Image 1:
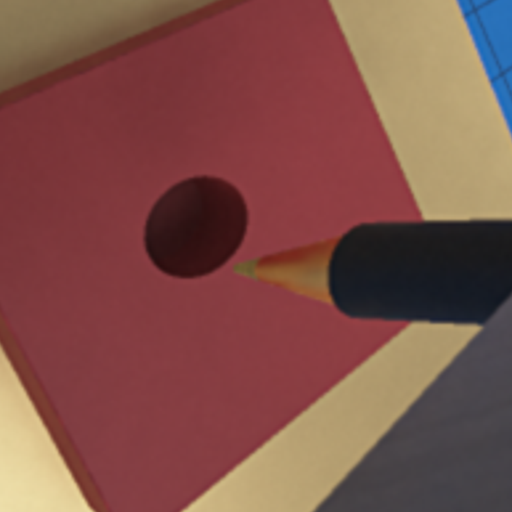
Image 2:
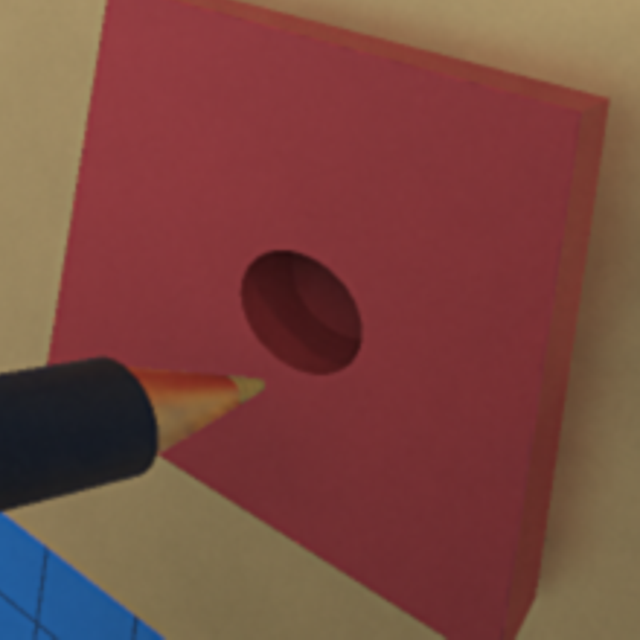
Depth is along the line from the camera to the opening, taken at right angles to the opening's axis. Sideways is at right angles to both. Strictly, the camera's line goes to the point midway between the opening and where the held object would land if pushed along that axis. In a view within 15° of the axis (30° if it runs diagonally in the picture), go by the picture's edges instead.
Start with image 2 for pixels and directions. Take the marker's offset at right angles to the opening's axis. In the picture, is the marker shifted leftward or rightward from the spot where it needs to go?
It's shifted rightward.

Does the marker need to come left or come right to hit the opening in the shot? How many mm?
Left, 5.8 mm

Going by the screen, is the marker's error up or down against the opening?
The error is down on the screen.

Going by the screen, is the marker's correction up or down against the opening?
The correction is up on the screen.

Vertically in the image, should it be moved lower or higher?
Higher

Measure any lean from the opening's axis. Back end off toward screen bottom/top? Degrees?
Toward screen top, 4°

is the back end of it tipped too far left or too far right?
left

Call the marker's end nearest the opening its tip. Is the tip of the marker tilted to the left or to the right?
The tip is tilted to the right.

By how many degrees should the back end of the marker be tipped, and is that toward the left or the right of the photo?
12°, toward the right.
